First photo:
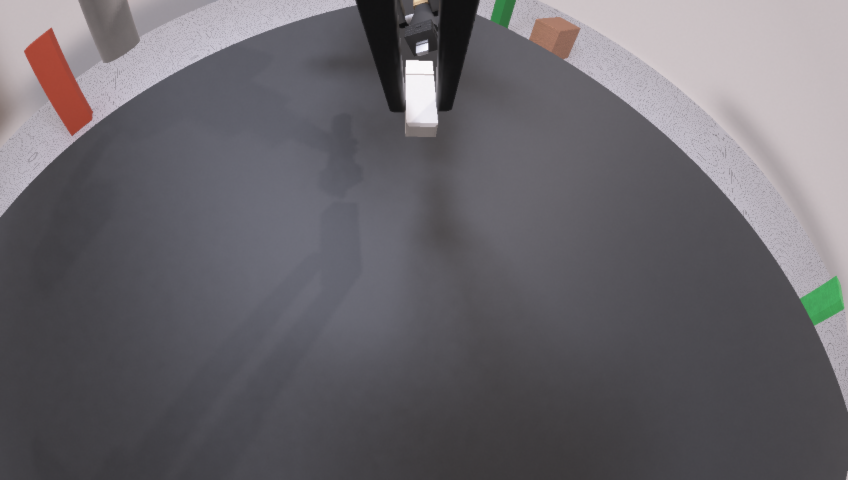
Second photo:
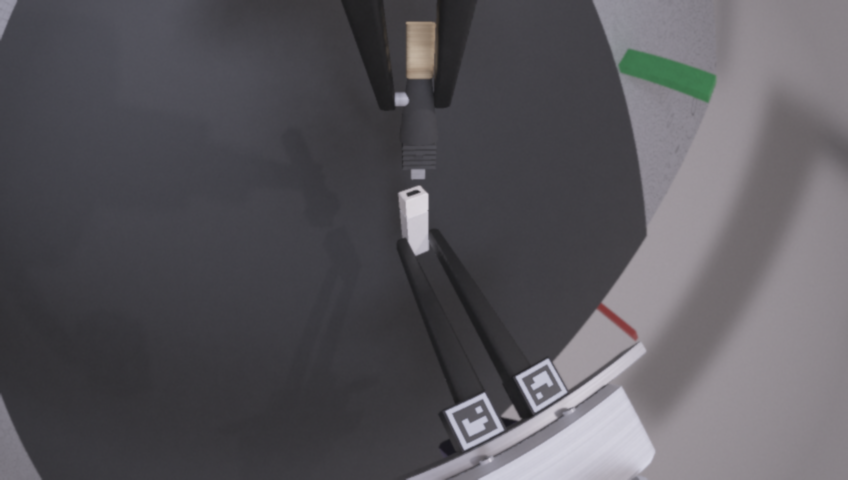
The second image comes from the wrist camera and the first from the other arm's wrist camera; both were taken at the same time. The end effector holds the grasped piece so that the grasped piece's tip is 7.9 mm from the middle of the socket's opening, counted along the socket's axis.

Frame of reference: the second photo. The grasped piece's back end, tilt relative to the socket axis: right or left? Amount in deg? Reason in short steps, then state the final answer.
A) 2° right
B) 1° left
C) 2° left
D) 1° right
Tip at [417, 177]
50 mm back along its center line: [420, 50]
If it were straight, that would be at [413, 49]
The difference has a component of 6.5 px right
At about 3.25 px/mm, that's 6.5 / 3.25 = 2.0 mm
Its back end leans asin(2.0 / 50) = 2° that way, so its tip points left
=> A

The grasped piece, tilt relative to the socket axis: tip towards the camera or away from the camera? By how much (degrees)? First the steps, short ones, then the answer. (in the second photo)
If it were straight, the grasped piece would be seen about 55° from end-on
It's seen about 54° from end-on
Its back end leans 55 - 54 = 1° towards the camera, so its tip points away from the camera
=> Away, 1°

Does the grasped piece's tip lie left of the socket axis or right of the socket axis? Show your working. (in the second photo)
Tip at [417, 177], socket at [413, 192]
Gap along the axis ≈ 7.9 mm
Pushed straight in, it lands at [418, 193]
Its miss has a component of 5.5 px right
Scale that way ≈ 2.46 px/mm
Offset = 5.5 / 2.46 = 2.2 mm
=> Right

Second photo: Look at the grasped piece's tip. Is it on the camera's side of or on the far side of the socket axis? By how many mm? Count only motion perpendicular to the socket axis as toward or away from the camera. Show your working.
The second photo: tip at [417, 177], socket at [413, 192]
The first photo: tip at [422, 53], socket at [418, 66]
Let g be the gap along the axis, d the offset away from the second photo's camera, and s the offset to the right in the second photo
s ≈ 2.2 mm
In the second photo it looks 5.9 mm out along the axis: 0.79 g + 0.61 d - 0.01 s = 5.9
In the first photo it looks 5.7 mm out along the axis: 0.6 g - 0.75 d + 0.28 s = 5.7
Solving: g = 7.9 mm, d = -0.5 mm
=> Camera's side, 0.5 mm

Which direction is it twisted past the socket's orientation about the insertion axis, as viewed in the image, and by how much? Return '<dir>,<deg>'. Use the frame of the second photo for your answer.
clockwise,25
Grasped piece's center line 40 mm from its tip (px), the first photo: [422, 9]
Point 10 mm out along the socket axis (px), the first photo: [417, 53]
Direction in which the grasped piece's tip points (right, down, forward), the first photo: [0.00, 0.94, -0.34]
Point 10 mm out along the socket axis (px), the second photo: [412, 172]
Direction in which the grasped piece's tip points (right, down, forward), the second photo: [-0.02, 0.67, 0.74]
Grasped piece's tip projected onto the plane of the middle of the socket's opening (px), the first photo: [423, 64]

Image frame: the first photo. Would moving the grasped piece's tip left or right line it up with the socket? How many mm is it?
Left, 1.9 mm

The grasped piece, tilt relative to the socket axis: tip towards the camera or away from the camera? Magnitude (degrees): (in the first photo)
Away, 1°

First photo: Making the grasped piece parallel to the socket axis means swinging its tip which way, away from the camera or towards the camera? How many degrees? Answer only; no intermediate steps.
Towards, 1°

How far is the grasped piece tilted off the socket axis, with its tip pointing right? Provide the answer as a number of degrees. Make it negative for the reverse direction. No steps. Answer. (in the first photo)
-2

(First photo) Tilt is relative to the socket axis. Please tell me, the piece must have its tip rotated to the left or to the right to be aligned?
To the right.
